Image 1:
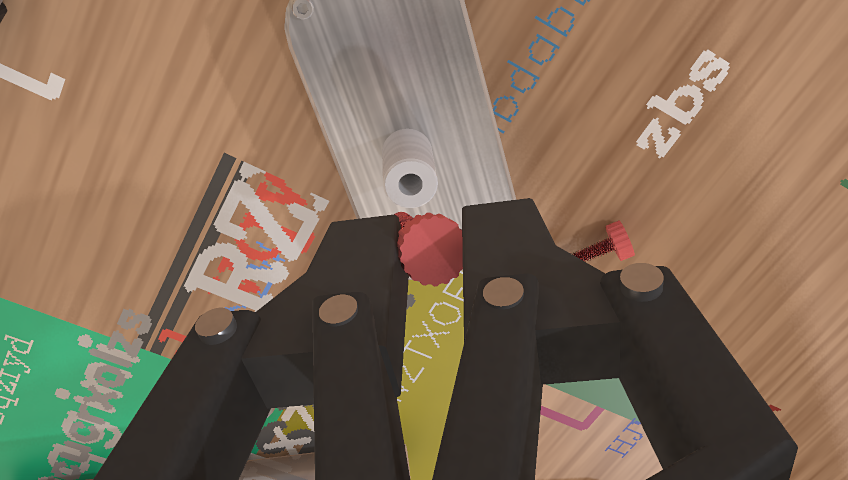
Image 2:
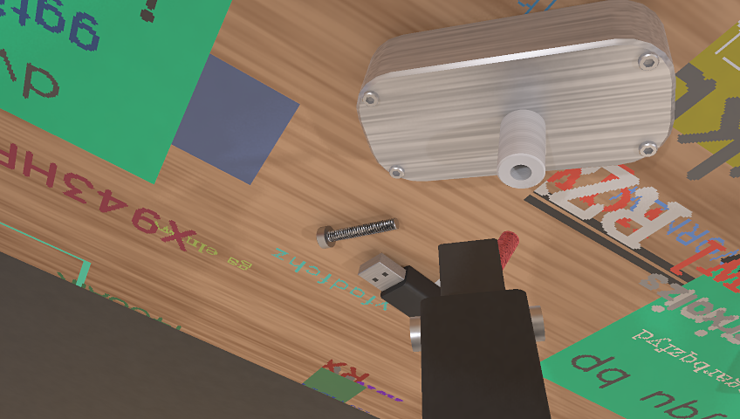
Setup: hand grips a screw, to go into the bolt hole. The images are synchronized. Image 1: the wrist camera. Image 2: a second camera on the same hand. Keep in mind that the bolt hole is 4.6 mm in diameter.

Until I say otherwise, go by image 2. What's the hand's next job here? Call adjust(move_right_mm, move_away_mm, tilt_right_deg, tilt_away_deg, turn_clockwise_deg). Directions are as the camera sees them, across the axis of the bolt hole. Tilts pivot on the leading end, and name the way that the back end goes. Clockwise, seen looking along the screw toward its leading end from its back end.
adjust(1.5, -2.3, 18, 12, 0)
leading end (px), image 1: (400, 223)
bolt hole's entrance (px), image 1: (410, 184)
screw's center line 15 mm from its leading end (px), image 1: (419, 238)
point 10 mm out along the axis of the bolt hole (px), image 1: (413, 208)
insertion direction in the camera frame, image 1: [-0.07, -0.49, 0.87]
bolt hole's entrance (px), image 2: (520, 172)
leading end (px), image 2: (510, 238)
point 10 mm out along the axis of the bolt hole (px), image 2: (519, 205)
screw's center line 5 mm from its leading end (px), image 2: (501, 252)
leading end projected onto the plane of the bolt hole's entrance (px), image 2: (513, 180)
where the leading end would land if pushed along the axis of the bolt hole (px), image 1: (397, 179)
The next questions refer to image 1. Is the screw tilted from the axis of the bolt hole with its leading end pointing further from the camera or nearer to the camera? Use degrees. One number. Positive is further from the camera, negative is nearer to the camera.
+19
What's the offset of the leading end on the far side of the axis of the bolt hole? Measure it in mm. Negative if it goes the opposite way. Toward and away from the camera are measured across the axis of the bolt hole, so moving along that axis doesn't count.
-1.4
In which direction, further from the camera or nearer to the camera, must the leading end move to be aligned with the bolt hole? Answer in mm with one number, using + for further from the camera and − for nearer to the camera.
+1.4
